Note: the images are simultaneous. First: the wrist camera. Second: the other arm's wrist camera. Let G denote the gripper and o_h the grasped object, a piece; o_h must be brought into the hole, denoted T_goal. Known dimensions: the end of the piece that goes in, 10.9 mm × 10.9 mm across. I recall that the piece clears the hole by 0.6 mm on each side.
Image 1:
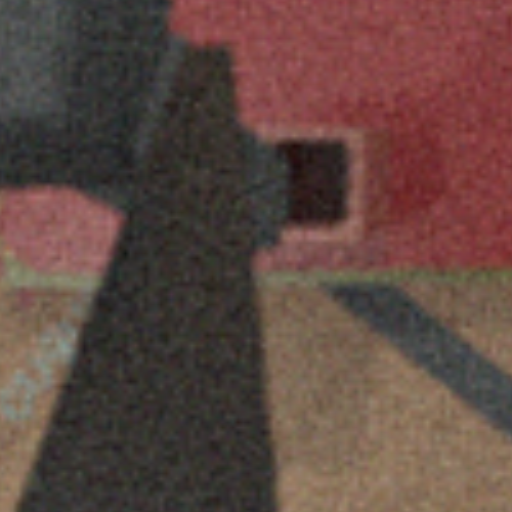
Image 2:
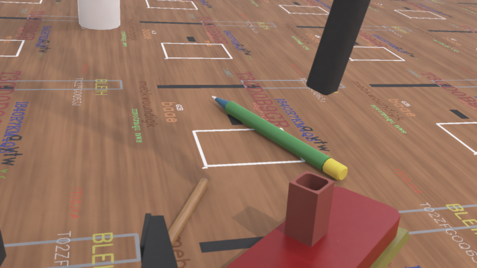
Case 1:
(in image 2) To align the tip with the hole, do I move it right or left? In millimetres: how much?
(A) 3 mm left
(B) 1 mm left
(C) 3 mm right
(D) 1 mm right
D
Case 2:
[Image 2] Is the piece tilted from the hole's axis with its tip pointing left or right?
left
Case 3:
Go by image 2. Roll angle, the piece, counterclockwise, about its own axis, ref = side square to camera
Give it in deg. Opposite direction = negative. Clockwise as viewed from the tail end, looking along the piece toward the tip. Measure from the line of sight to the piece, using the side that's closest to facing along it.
-22
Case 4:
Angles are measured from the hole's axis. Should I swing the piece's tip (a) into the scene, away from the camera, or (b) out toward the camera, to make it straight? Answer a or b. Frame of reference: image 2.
b
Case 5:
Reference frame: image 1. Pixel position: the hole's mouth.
(306, 183)
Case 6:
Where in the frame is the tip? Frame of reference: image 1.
(237, 202)
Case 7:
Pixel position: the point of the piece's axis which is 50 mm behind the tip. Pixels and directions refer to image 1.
(82, 100)
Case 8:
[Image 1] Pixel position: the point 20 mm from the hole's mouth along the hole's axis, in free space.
(277, 188)
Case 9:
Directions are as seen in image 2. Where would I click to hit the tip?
(321, 88)
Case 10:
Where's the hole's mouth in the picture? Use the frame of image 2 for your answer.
(312, 181)
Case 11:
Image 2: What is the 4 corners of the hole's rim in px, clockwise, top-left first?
(293, 182), (307, 172), (330, 181), (317, 191)
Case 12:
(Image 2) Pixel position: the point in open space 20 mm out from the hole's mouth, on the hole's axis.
(316, 141)
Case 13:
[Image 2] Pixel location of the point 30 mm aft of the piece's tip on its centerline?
(346, 17)
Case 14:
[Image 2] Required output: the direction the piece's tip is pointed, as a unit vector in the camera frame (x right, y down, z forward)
[-0.23, 0.84, 0.48]
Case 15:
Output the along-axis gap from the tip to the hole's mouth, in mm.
44 mm
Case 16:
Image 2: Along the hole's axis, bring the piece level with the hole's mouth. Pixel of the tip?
(310, 181)
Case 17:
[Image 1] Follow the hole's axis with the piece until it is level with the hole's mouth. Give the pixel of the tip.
(308, 189)
